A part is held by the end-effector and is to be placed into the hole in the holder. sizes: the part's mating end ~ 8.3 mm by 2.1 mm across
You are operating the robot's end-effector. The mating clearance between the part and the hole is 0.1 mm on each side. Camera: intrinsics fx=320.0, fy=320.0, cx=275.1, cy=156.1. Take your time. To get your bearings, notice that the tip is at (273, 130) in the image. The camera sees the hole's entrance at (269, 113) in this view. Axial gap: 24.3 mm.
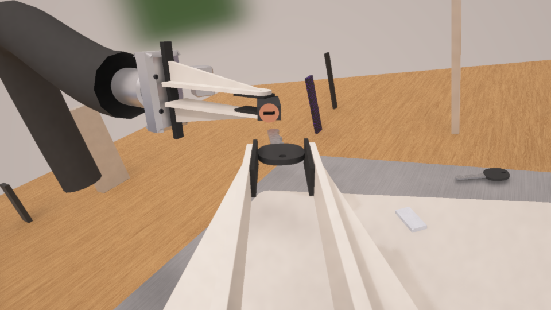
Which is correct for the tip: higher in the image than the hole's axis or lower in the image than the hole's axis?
lower
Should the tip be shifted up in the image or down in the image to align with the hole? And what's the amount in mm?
5.7 mm up
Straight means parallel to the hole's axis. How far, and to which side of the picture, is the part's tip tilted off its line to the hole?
3° to the left
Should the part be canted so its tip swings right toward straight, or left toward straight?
Right
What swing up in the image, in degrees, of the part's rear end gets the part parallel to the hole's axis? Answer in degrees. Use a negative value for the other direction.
0
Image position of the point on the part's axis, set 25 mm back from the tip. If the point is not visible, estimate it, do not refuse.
(277, 142)
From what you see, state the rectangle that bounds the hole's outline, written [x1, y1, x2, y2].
[263, 111, 275, 114]
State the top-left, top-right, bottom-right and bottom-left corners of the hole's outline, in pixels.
(263, 111), (274, 111), (275, 114), (263, 114)
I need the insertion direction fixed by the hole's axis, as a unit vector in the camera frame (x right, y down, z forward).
[-0.05, -0.36, 0.93]
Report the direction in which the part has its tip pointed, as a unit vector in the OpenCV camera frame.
[-0.10, -0.36, 0.93]
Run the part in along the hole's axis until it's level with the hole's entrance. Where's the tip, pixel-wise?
(271, 120)
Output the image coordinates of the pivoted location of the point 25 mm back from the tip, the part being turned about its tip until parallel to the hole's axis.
(275, 142)
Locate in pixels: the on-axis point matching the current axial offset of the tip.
(270, 121)
